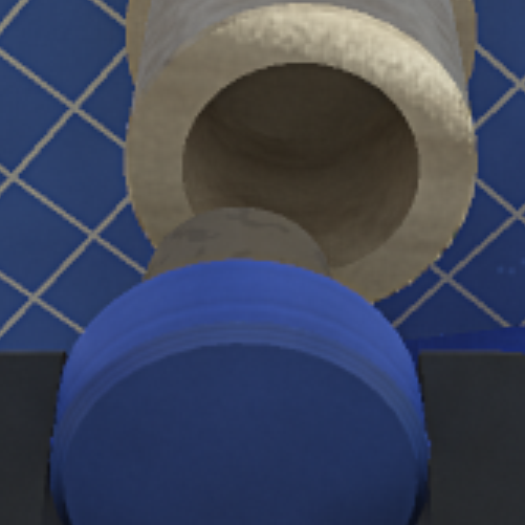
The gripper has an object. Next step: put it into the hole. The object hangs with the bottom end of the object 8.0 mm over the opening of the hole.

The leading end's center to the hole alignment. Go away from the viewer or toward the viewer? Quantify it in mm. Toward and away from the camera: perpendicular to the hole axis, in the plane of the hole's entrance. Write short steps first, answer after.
Leading end at [238, 287], hole at [300, 172]
Gap along the axis ≈ 8.0 mm
Pushed straight in, it lands at [241, 235]
Its miss has a component of 65.1 px away from the viewer
Scale that way ≈ 10.68 px/mm
Offset = 65.1 / 10.68 = 6.1 mm
So: toward, 6.1 mm
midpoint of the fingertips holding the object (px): [243, 366]
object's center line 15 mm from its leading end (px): [239, 400]
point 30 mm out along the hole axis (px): [300, 390]
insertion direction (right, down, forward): [0.00, -0.58, 0.81]
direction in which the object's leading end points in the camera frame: [-0.04, -0.59, 0.81]
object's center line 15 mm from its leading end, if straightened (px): [231, 400]
